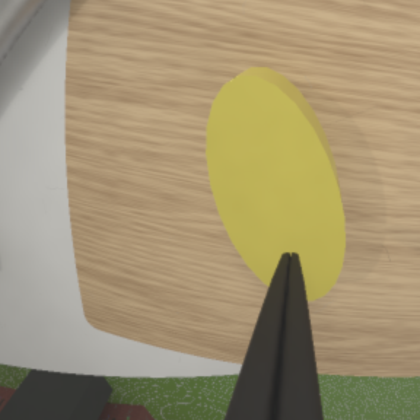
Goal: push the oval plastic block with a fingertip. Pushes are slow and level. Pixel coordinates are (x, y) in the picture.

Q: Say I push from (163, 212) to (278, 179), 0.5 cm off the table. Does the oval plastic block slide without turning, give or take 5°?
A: Yes.
